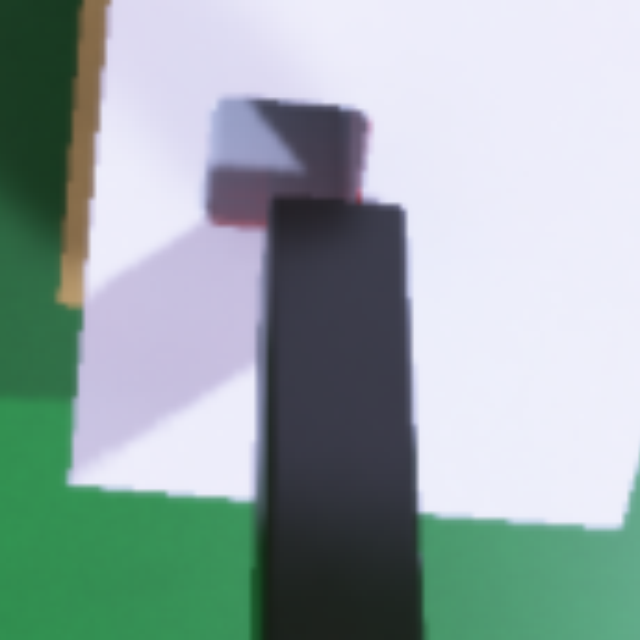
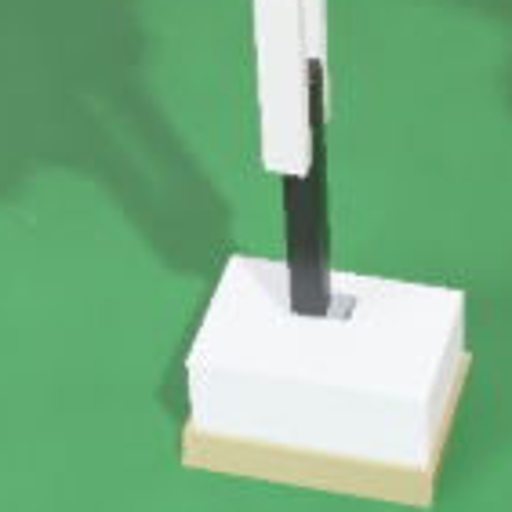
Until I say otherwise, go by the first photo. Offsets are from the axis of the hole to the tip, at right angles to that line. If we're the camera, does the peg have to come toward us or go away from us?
toward us
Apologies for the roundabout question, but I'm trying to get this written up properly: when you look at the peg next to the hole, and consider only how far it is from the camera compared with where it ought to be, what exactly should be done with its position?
Move it closer to the camera
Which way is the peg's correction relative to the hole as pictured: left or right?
Left
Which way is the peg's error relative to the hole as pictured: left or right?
Right
